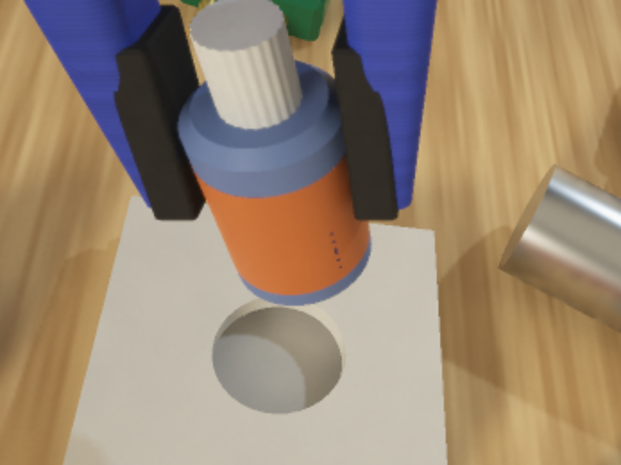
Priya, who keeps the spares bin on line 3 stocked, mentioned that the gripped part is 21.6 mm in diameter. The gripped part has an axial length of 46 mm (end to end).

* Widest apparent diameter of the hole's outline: 134 px
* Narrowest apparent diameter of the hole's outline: 118 px
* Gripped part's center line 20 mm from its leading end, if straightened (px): [324, 180]
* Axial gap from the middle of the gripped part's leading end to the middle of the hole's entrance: 0.037 m
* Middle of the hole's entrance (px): [280, 351]

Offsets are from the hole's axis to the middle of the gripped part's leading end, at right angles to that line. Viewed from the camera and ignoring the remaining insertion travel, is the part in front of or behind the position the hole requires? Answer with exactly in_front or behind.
in_front
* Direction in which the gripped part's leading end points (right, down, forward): [0.00, 0.65, 0.76]
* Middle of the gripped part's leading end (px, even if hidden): [306, 256]
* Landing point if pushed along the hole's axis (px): [282, 359]
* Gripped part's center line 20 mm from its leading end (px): [281, 173]

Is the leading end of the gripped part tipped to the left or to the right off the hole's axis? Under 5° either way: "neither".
Right

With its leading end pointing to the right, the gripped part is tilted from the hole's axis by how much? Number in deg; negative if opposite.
+18

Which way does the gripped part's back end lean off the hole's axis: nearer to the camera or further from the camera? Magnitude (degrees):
1° further
